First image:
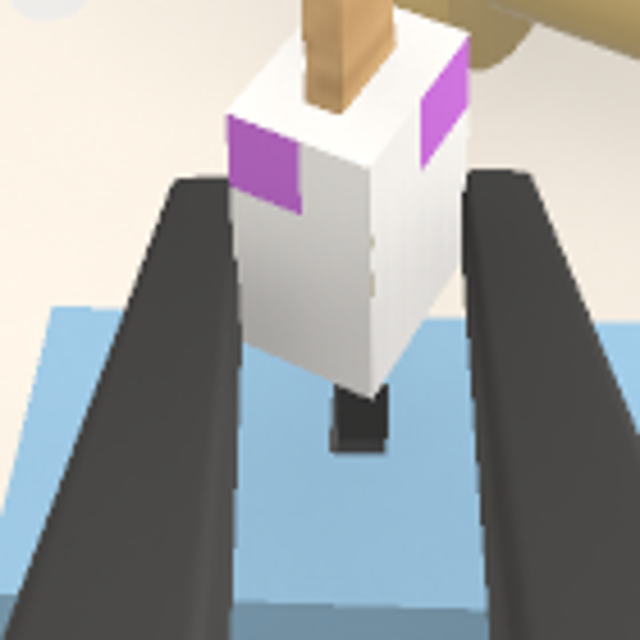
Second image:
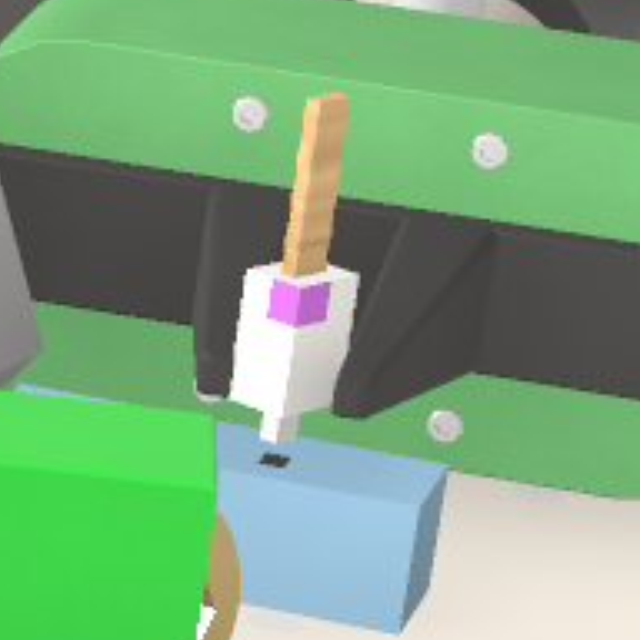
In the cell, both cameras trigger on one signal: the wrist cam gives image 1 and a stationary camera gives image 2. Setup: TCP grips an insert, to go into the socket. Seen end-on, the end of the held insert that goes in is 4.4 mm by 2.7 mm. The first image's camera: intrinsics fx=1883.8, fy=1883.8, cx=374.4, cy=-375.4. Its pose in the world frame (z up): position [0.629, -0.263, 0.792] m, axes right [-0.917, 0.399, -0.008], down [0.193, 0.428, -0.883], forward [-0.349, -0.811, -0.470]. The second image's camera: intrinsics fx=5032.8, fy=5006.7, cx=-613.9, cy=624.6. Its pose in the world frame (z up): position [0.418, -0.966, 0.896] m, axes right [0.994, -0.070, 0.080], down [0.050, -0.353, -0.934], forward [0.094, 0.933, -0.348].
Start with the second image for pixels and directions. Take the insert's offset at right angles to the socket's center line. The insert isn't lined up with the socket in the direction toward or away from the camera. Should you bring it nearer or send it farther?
Farther
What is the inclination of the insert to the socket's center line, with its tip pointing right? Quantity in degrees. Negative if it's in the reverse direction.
0
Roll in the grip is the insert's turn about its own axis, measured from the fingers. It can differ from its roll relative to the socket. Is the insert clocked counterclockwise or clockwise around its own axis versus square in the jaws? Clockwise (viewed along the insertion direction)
Clockwise
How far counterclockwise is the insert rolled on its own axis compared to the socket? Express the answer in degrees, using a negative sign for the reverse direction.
-26
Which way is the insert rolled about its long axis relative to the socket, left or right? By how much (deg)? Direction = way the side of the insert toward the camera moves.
Left, 26°
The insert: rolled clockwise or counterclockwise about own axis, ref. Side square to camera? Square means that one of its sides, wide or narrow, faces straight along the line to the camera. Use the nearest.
Clockwise
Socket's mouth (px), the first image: (359, 417)
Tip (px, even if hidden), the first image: (355, 357)
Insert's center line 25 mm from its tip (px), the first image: (350, 48)
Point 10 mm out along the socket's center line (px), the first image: (357, 304)
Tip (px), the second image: (278, 438)
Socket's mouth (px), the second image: (274, 460)
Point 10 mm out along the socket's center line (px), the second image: (285, 389)
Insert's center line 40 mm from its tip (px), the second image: (321, 150)
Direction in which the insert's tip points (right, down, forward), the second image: [-0.08, 0.93, 0.35]
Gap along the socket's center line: 3.5 mm
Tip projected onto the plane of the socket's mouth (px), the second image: (274, 463)
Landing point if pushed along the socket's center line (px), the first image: (356, 396)
